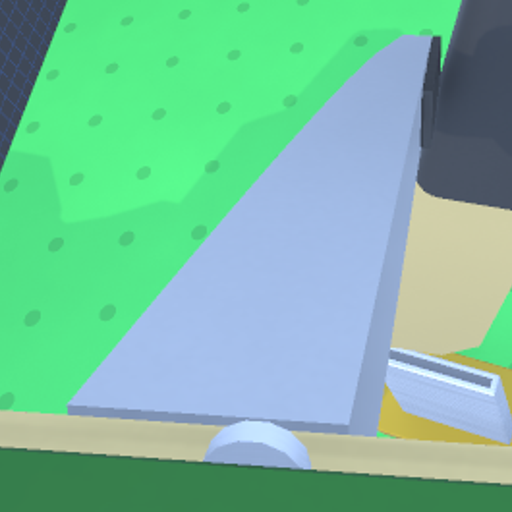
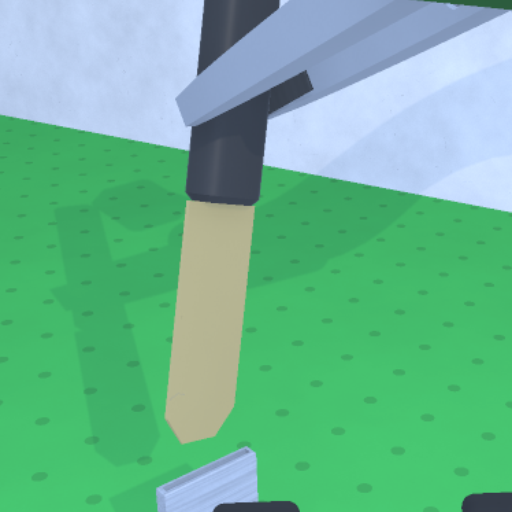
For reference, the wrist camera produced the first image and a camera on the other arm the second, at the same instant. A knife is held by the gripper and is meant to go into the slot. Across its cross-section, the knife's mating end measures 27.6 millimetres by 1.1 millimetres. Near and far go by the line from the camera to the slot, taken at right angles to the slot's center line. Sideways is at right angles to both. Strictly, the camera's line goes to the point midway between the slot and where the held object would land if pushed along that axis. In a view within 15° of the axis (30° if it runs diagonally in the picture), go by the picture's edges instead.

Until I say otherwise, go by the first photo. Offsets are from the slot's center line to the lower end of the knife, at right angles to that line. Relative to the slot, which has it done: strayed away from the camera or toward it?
away
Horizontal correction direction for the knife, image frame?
right
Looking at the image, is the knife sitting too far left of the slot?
Yes
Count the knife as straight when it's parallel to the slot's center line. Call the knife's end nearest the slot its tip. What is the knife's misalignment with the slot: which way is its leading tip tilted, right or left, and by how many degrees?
Left, 20 degrees
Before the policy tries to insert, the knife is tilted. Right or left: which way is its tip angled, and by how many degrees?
Left, 20 degrees
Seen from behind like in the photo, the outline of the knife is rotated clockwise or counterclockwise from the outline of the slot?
counterclockwise
